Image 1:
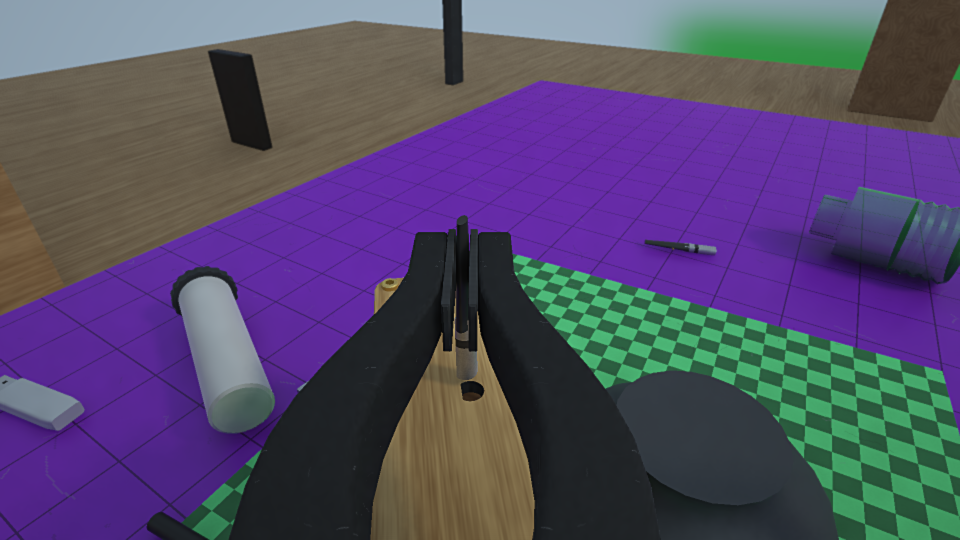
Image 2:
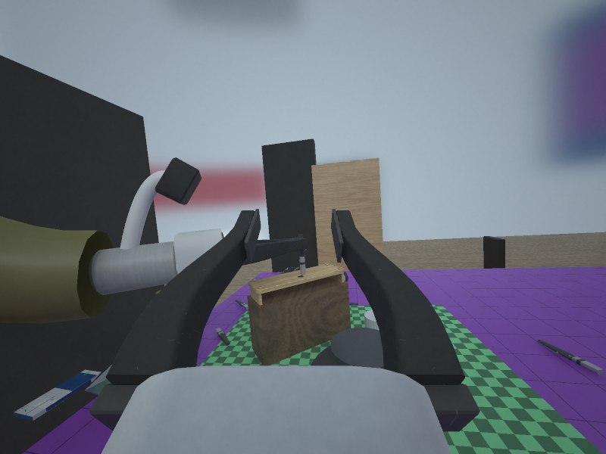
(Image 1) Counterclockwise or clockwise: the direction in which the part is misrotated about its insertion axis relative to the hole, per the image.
clockwise
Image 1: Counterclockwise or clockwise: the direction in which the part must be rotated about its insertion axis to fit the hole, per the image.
counterclockwise
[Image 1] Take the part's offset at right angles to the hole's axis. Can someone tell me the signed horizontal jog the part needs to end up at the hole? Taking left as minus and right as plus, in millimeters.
+1.2 mm
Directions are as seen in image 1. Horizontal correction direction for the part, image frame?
right
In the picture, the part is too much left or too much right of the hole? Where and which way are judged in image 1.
Too much left
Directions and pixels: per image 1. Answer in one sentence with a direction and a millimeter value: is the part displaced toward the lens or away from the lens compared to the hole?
It is displaced 4.4 mm away from the lens.
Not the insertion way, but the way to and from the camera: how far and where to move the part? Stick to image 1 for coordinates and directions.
4.4 mm closer to the camera
